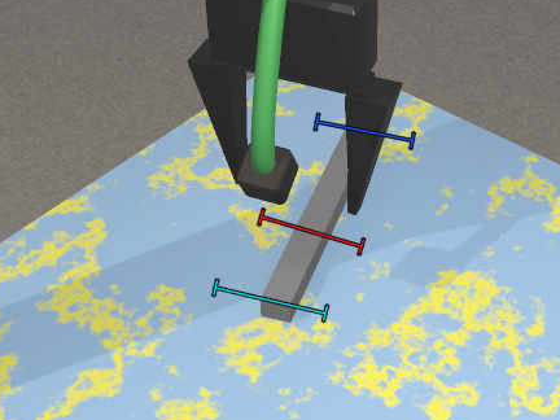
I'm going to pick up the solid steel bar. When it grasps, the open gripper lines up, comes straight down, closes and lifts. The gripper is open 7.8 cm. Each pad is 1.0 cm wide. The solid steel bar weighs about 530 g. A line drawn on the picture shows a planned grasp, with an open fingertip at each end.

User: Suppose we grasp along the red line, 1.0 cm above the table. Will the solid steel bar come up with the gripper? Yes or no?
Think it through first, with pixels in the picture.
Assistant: Open fingertips: [261, 216] and [361, 246]
Way in: clear.
The fingers overlap it by 0.6 cm from their tips.
Width at the pads: 2.1 cm
Once gripped, the pads press on it about 5° from head-on.
Weight: about 530 g
Center of mass: [320, 216], 2.0 cm horizontally from the middle of where it's gripped
The pads can hold that.
Answer: Yes
